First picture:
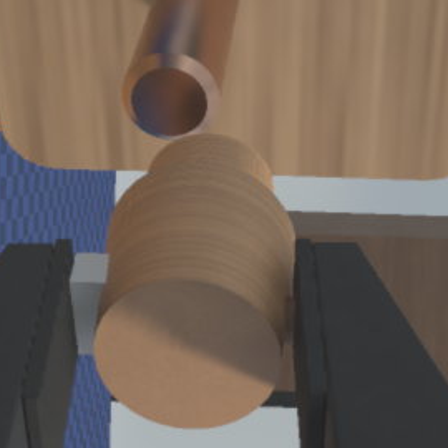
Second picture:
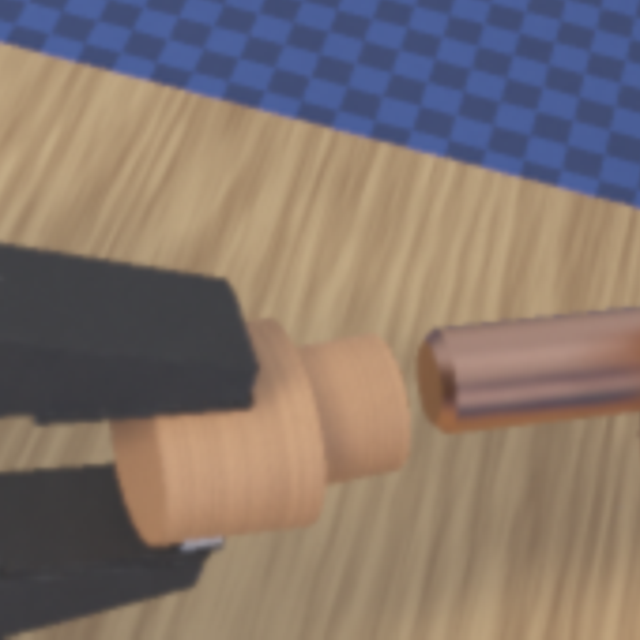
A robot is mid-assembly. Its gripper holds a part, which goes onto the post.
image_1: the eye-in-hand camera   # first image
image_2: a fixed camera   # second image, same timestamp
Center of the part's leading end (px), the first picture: (210, 185)
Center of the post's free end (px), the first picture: (169, 102)
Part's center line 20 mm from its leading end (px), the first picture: (199, 266)
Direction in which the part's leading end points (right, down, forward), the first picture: [0.01, -0.62, 0.79]
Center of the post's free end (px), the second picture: (428, 382)
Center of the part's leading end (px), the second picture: (384, 402)
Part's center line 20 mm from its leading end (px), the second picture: (258, 425)
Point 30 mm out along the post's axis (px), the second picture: (242, 403)
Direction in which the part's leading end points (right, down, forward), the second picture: [0.93, -0.08, 0.35]
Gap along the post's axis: 11.0 mm
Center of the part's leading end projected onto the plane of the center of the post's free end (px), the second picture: (453, 394)
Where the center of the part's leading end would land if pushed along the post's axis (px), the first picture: (216, 151)

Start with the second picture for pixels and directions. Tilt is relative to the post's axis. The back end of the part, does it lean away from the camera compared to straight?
No

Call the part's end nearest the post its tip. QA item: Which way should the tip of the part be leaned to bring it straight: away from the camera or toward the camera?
The tip should be leaned 4° toward the camera.

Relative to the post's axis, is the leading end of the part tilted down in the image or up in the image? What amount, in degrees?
4° up

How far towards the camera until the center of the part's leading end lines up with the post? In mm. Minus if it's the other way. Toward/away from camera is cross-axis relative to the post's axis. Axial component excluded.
-11.6

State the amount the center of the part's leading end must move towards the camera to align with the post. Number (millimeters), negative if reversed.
-11.6

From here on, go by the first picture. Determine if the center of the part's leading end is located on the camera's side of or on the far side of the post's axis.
Far side
